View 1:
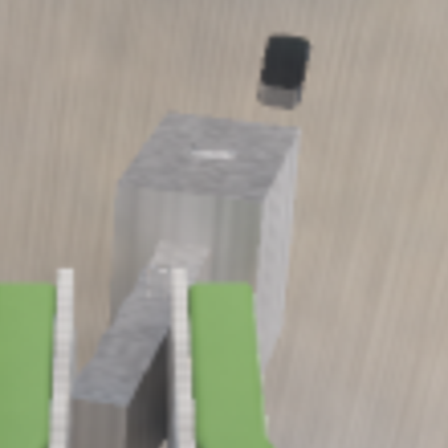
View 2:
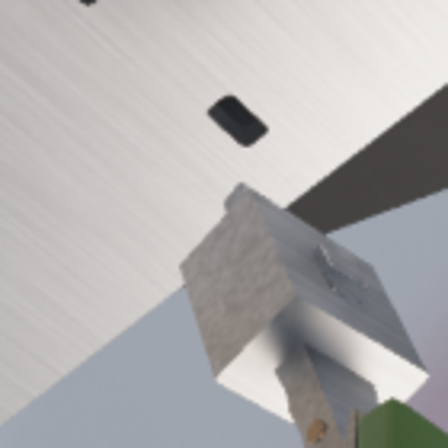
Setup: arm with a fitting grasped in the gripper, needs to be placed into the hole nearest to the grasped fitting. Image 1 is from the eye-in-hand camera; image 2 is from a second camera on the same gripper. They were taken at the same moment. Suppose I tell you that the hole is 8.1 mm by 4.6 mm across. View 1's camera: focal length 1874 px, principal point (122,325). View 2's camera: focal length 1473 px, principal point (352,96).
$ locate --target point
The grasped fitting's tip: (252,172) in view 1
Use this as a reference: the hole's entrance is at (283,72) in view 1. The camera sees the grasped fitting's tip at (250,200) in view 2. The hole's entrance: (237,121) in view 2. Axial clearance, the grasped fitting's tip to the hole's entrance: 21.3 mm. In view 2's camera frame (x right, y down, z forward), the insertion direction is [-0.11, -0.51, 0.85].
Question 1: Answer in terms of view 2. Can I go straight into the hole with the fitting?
Not yet. Swing the fitting's tail end 10° to the left, pivoting on its tip. Turn it 6° clockwise, as seen from its tail end. Shift the fitting 0.7 mm to the left and 2.4 mm away from the viewer. Then push it straight in.
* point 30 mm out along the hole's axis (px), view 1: (273,204)
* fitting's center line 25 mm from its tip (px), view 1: (199,271)
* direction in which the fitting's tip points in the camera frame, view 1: [0.23, -0.39, 0.89]
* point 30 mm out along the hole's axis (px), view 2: (250,264)
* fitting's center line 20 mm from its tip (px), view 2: (294,304)
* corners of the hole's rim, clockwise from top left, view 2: (202,112), (229,90), (272,130), (245,151)
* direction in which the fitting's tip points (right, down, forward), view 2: [-0.28, -0.47, 0.84]
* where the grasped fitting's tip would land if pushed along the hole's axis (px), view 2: (241,104)
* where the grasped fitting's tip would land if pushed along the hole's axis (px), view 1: (261,81)
